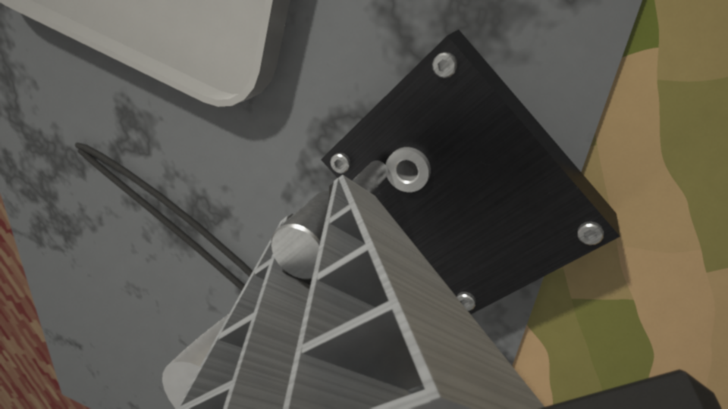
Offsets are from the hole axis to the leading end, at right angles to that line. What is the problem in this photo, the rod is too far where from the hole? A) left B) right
A
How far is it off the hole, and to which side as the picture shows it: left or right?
8.9 mm to the left
